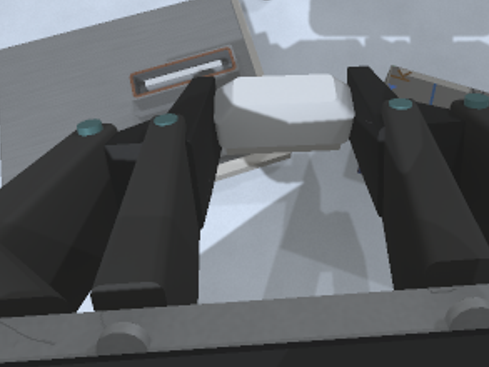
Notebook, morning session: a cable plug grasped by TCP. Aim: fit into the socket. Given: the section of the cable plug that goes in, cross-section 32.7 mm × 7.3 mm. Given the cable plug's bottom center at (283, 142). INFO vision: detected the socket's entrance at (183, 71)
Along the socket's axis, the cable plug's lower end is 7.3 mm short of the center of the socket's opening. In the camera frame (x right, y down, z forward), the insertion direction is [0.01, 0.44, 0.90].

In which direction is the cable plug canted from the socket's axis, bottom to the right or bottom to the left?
Left

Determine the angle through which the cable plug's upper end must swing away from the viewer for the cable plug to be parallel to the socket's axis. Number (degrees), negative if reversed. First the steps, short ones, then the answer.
Bottom at (283, 142)
20 mm back along its center line: (284, 102)
If it were straight, that would be at (282, 116)
The difference has a component of 13.0 px away from the viewer
At about 3.61 px/mm, that's 13.0 / 3.61 = 3.6 mm
Its upper end leans asin(3.6 / 20) = 10° that way, so its bottom points toward the viewer
Final answer: -10

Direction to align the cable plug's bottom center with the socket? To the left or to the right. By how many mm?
23.9 mm left

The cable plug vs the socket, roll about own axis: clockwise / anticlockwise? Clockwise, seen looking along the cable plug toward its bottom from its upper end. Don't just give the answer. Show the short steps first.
Across its bottom, its midline runs from (227, 144) to (338, 139)
Matched to the socket, that would run from (228, 157) to (334, 127)
So it's rolled about 15° clockwise
Final answer: Clockwise

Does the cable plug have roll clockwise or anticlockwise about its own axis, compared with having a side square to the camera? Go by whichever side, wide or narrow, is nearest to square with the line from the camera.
Anticlockwise

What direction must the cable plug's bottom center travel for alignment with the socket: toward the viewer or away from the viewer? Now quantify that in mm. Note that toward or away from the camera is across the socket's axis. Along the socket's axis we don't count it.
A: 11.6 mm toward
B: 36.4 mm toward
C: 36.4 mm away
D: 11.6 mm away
C

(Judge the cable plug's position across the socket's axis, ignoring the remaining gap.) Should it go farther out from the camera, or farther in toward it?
Farther out from the camera, 36.4 mm.
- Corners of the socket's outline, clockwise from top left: (132, 75), (227, 49), (233, 67), (136, 95)
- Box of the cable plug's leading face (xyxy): [227, 129, 339, 155]
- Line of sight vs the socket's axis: 31°
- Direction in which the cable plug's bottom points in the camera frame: [-0.01, 0.60, 0.80]
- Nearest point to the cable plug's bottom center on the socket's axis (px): (178, 60)
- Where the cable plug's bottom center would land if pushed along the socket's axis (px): (283, 149)
